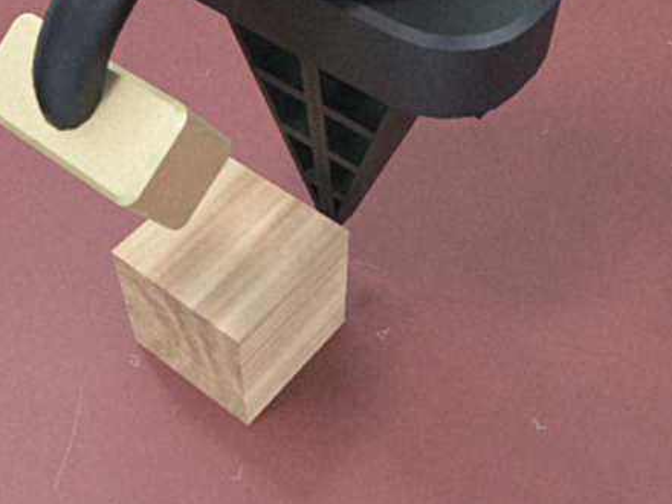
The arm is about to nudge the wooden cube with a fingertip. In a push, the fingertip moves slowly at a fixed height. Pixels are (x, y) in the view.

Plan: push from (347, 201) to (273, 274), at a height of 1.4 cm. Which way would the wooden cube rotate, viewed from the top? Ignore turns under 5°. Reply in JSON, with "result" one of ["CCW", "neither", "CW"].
{"result": "neither"}
